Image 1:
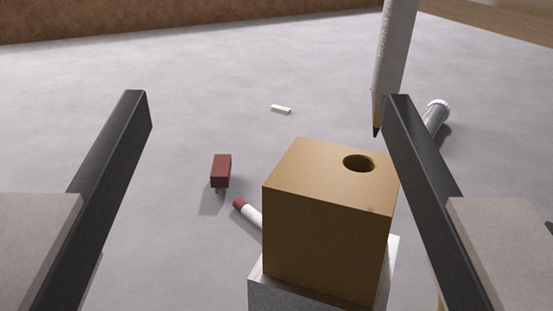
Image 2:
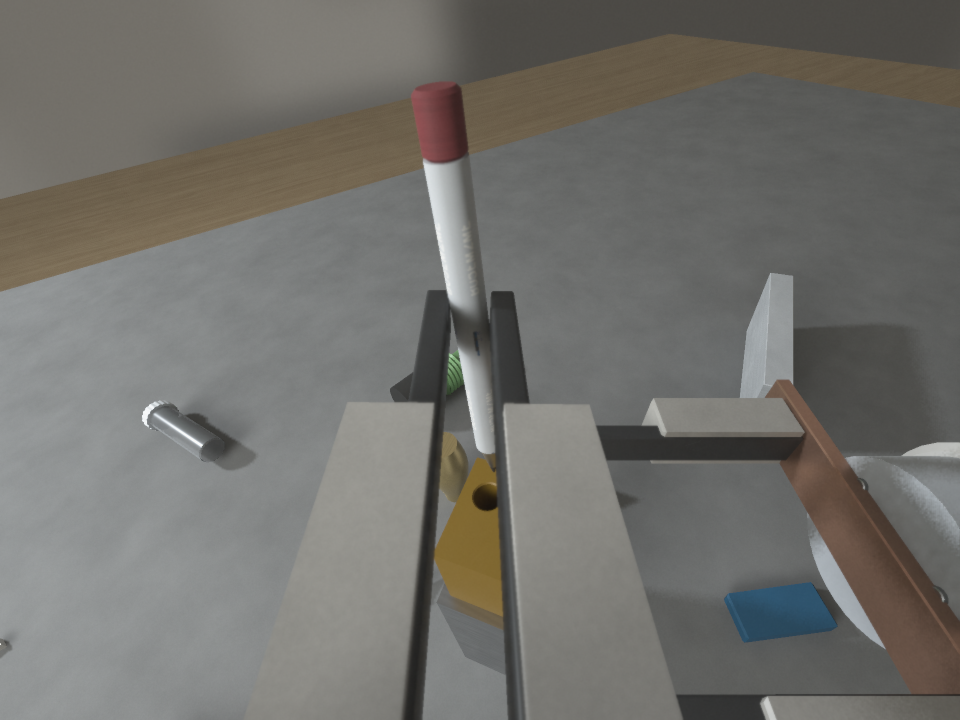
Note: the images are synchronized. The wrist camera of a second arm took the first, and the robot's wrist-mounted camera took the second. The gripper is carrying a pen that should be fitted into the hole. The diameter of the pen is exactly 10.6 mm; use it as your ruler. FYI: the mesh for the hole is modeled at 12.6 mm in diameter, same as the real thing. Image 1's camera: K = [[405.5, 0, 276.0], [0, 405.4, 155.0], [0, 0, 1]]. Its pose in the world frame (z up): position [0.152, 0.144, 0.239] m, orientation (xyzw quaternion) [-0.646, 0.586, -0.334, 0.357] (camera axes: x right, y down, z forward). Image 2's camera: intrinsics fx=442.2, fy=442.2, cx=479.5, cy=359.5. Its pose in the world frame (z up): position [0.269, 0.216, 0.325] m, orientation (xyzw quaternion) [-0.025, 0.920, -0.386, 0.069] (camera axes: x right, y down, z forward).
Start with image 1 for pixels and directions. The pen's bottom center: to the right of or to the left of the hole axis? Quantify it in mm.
4.3 mm right

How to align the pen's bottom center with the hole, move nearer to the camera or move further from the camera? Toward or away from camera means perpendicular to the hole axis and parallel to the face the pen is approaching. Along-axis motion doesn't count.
further

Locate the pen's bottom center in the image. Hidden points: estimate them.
x=374, y=137

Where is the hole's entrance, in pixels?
x=359, y=163

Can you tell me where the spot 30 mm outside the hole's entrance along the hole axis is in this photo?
x=369, y=94

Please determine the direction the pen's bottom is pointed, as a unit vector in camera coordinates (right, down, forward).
[-0.05, 0.85, 0.52]

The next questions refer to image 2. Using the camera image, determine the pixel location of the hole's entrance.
x=487, y=496

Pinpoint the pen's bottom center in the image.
x=493, y=471

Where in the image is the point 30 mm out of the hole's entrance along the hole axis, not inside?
x=480, y=457

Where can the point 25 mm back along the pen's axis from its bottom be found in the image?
x=488, y=433

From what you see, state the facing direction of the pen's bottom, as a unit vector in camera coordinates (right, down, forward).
[0.11, 0.74, 0.67]

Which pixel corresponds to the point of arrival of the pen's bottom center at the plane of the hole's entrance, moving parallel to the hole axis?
x=496, y=488

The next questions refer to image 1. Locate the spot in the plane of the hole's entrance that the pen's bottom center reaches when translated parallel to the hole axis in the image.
x=369, y=168

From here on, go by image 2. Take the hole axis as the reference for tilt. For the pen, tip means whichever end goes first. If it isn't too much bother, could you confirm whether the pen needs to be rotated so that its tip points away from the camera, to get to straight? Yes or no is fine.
Yes

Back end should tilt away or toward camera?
toward
